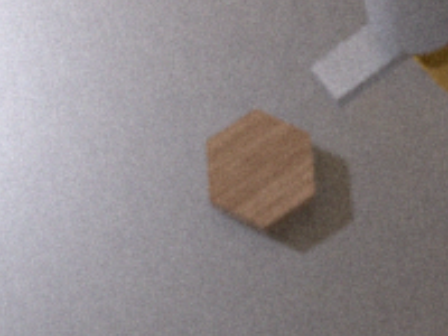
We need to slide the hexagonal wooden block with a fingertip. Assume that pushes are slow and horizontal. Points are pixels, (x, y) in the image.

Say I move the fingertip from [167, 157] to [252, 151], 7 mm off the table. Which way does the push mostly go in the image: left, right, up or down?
right

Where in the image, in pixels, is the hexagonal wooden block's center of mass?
[260, 171]

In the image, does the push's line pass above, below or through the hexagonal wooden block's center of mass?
Above it

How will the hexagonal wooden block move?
It slides, and turns clockwise by about 35° (seen from above).
